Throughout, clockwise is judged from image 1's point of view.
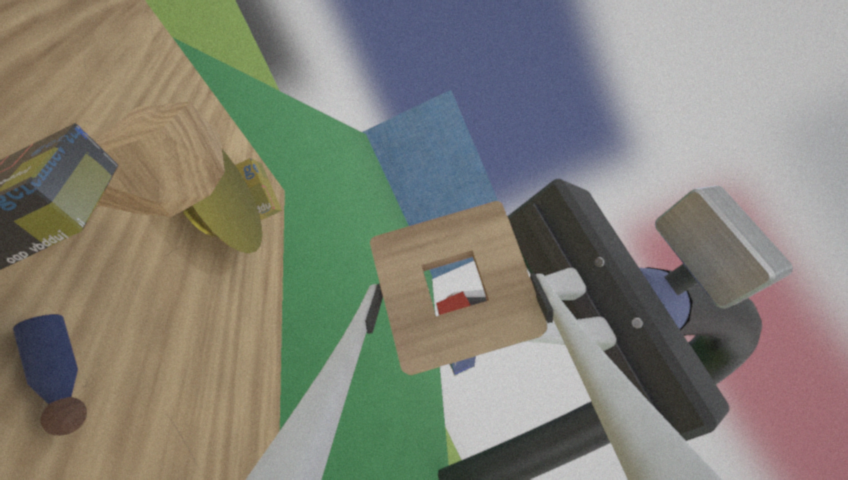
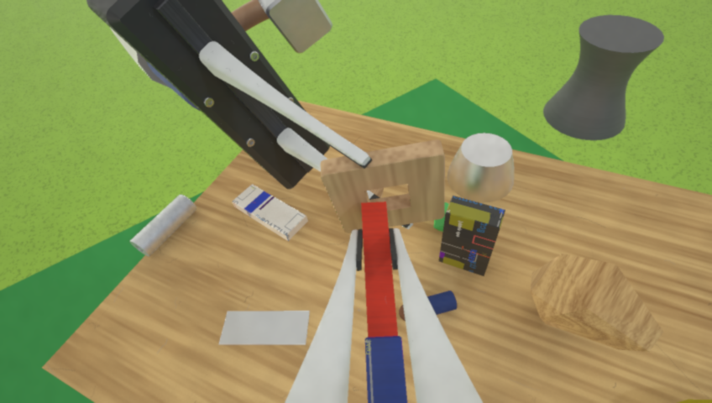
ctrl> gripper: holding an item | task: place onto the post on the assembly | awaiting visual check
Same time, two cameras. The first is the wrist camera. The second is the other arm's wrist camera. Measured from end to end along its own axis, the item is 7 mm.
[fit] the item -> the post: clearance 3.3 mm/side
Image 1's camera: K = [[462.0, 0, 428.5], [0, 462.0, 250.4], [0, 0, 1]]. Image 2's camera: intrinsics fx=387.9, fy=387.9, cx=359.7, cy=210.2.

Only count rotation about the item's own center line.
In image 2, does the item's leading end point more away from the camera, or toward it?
Toward
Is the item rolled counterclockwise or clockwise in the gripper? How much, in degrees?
Counterclockwise, 13 degrees
